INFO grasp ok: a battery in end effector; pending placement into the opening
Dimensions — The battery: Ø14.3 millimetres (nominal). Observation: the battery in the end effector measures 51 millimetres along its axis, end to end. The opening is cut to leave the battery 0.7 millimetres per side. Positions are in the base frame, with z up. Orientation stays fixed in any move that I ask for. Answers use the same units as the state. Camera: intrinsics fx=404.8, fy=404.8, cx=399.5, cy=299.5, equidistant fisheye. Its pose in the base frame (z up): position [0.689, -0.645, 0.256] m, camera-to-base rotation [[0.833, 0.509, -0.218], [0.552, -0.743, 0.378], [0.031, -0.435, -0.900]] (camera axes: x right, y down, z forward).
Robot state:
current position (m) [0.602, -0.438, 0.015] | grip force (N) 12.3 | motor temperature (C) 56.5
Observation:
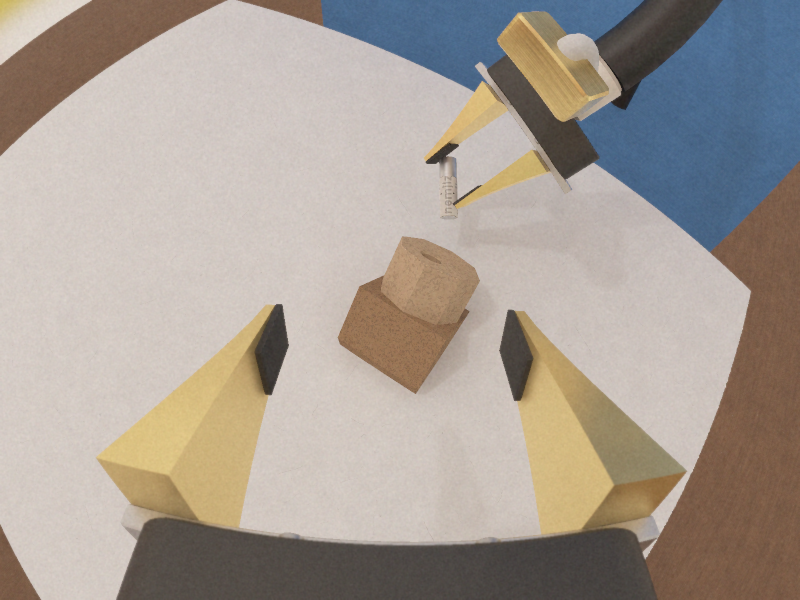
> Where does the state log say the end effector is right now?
[0.602, -0.438, 0.015]
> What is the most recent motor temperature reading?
56.5 C
